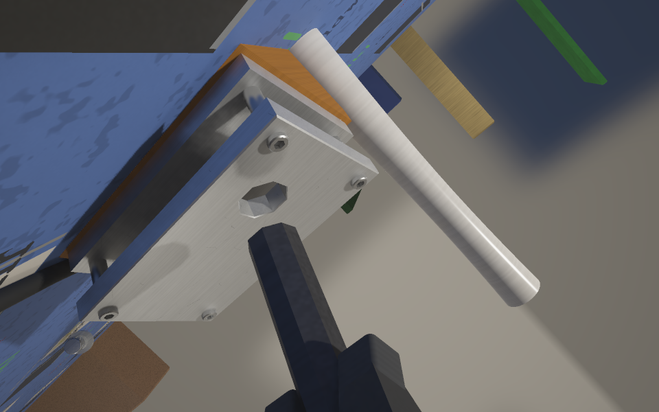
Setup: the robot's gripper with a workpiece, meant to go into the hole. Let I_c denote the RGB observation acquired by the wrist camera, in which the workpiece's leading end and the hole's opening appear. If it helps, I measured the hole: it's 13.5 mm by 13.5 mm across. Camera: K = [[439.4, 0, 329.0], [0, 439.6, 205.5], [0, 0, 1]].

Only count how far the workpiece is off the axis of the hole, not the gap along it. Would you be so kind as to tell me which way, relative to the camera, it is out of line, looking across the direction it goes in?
Toward the camera

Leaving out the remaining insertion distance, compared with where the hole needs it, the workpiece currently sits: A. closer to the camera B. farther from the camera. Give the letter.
A

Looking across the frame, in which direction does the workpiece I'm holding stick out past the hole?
To the left.

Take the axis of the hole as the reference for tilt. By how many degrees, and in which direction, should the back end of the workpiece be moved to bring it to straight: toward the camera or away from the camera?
2°, away from the camera

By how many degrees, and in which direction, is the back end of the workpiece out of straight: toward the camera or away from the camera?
2°, toward the camera

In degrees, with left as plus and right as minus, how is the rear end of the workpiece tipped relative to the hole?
+4°
